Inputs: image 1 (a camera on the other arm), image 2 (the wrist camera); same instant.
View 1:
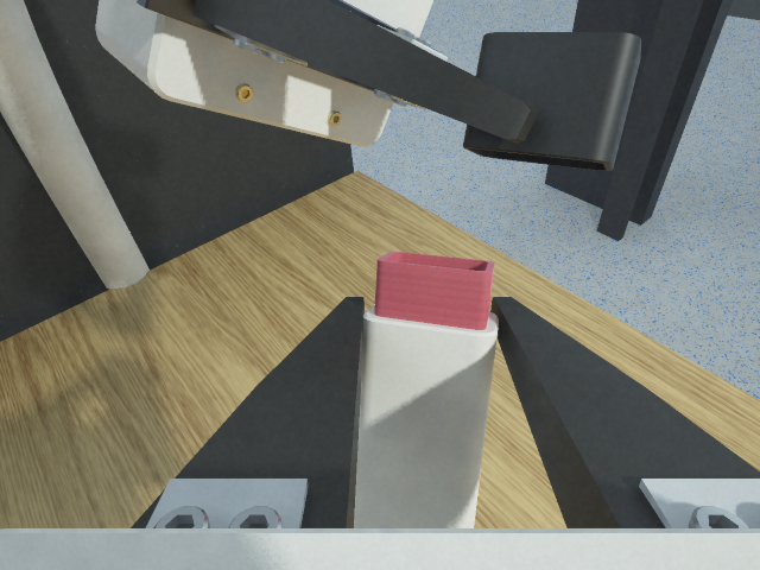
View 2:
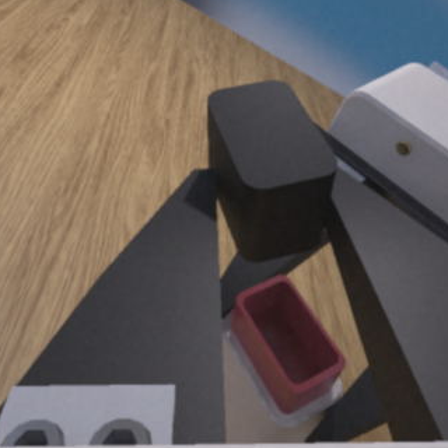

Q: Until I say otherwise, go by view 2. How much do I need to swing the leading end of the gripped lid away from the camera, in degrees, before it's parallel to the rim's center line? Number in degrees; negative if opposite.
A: 1
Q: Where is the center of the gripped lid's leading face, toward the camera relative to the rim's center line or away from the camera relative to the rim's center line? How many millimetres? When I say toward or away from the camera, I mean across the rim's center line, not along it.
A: away, 12.5 mm
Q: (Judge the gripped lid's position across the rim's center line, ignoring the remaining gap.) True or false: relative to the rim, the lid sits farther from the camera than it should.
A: True
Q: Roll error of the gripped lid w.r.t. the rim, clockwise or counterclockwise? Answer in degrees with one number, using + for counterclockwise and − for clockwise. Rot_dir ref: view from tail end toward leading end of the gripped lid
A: -13
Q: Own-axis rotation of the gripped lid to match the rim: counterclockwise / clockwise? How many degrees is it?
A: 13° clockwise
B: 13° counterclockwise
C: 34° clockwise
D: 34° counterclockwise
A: B
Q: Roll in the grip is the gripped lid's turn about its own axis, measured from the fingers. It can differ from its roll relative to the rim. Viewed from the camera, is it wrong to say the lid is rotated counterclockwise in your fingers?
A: No
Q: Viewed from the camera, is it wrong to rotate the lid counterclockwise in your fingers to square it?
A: Yes
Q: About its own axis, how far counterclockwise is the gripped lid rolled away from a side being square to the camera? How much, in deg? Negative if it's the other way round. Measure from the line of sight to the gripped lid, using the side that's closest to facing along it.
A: 23
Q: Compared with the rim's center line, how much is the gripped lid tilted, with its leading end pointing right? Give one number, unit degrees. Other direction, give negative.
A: 6
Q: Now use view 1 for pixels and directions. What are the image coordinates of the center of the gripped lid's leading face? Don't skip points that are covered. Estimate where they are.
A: (536, 159)
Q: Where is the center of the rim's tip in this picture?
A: (437, 260)
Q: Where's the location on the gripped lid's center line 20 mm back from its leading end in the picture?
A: (559, 53)
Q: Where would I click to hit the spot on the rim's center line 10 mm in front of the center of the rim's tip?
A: (441, 215)
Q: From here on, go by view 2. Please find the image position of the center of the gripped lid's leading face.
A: (262, 203)
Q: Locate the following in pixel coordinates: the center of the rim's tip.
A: (289, 329)
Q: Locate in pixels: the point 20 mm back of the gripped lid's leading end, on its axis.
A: (268, 132)
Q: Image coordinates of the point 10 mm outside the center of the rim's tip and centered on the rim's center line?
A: (298, 306)
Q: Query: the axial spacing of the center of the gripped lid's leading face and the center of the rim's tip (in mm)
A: 22.7 mm
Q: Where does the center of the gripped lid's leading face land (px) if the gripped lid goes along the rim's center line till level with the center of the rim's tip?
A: (247, 263)
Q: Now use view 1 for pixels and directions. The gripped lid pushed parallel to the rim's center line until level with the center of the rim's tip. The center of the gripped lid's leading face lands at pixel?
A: (522, 270)
